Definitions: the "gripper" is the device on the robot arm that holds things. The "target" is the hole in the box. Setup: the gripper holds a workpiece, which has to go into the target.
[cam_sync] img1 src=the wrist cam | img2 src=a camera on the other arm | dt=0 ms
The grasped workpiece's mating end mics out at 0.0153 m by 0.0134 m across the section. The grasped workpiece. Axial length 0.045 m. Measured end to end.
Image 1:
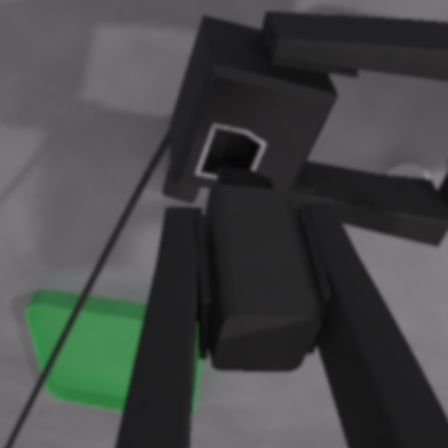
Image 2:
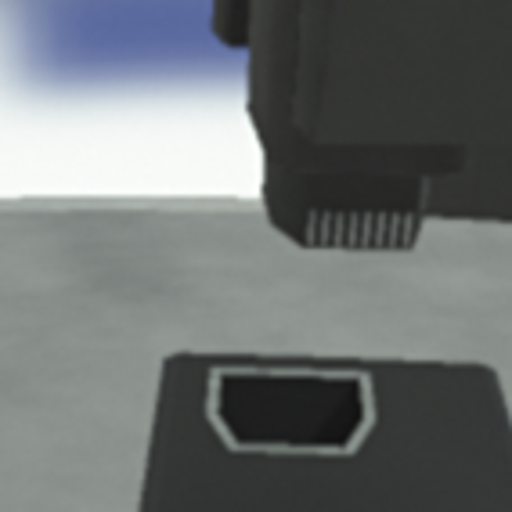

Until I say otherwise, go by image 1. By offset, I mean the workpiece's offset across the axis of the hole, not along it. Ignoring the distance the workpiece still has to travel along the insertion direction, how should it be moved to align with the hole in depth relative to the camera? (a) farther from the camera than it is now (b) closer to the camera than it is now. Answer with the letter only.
a
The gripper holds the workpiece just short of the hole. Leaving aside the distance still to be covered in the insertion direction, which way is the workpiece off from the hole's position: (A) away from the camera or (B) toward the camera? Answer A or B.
B
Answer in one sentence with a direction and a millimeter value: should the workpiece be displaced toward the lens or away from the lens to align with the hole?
It should be displaced 4.7 mm away from the lens.
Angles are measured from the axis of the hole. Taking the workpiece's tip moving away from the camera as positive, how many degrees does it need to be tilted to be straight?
-2.0°
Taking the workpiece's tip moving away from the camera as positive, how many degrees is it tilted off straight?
2.0°
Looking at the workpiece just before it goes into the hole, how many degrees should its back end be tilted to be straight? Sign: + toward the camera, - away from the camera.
-2.0°
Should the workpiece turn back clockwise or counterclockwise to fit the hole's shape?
clockwise
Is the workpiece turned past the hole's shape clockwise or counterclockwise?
counterclockwise
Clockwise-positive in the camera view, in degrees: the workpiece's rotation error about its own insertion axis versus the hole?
-7.5°
